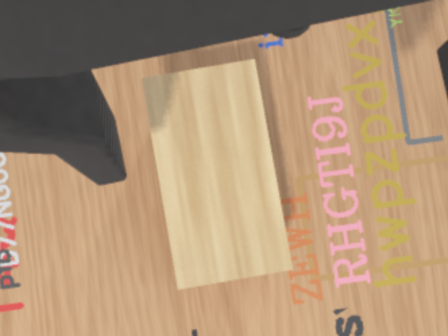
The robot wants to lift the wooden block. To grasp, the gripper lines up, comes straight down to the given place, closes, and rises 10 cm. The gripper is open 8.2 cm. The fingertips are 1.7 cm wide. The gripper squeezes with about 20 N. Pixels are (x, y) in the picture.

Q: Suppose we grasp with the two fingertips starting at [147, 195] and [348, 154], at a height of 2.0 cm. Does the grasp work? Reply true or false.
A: true
